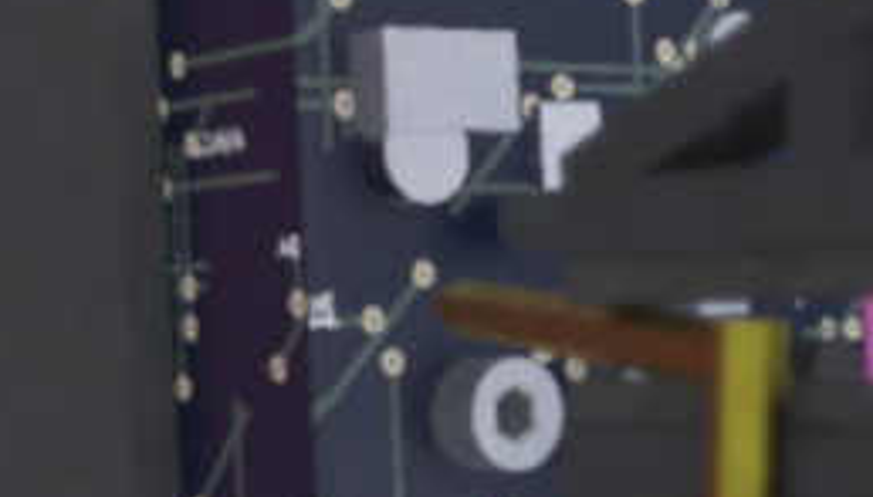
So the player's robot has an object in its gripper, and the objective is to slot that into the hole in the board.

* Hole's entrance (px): (518, 414)
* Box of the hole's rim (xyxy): [499, 388, 537, 439]
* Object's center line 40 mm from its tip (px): (732, 356)
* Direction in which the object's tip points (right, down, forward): [-0.32, -0.05, 0.95]
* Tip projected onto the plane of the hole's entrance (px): (312, 311)

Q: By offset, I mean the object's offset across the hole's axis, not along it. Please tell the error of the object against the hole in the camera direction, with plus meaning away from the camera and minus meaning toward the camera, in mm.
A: -16.5 mm

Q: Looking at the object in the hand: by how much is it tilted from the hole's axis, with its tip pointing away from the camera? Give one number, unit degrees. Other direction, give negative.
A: 20.2

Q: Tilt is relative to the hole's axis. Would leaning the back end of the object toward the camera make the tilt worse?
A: Yes

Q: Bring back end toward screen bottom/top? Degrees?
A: Toward screen top, 4.3°

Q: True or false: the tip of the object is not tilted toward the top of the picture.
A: False
